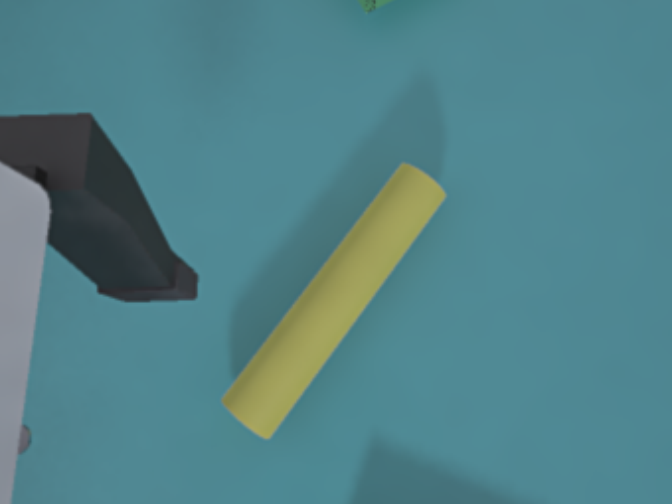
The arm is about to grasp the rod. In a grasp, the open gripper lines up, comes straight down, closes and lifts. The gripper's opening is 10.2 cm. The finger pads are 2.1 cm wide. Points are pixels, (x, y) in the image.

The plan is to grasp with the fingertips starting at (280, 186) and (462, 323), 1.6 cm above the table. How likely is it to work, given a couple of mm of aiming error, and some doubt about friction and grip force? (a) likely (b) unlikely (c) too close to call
c
